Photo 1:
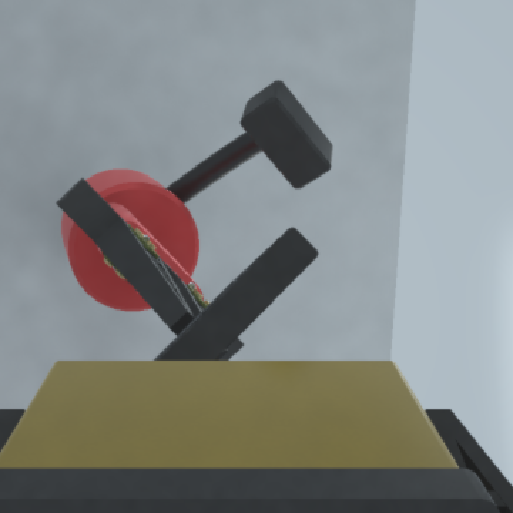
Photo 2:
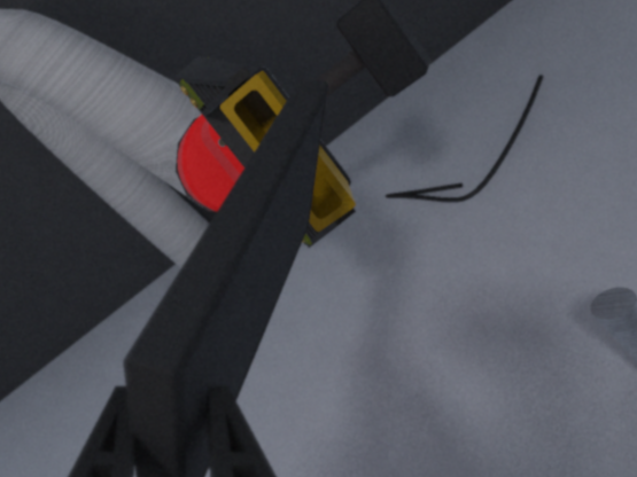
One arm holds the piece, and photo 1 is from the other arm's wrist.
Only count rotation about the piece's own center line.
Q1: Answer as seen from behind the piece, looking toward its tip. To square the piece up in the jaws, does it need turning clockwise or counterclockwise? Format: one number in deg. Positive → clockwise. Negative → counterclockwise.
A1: 1.5
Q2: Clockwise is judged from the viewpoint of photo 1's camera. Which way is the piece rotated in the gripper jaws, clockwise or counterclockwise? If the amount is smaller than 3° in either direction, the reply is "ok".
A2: ok
